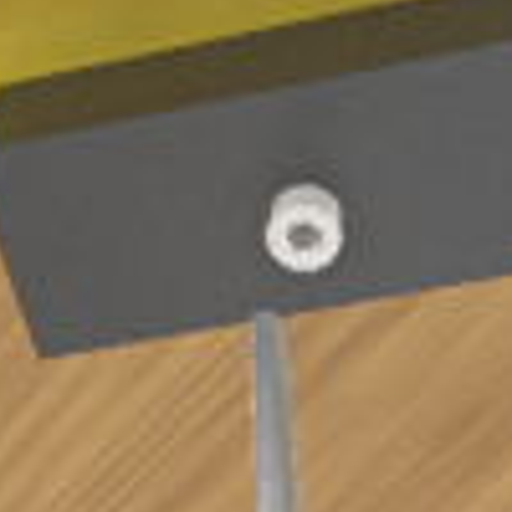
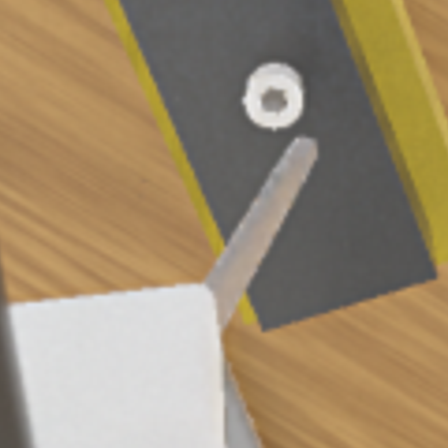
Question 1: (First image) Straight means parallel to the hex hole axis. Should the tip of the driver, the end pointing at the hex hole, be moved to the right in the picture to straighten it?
Yes

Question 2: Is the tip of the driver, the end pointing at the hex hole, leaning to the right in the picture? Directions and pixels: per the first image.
No

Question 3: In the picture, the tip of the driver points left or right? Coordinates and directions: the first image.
left

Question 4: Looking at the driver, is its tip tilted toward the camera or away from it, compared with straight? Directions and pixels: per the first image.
away

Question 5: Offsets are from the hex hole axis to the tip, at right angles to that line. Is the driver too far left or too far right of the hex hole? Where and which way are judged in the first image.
left

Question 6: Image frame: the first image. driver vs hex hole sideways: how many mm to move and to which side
3.0 mm, right

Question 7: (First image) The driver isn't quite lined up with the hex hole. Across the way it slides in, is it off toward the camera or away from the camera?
away
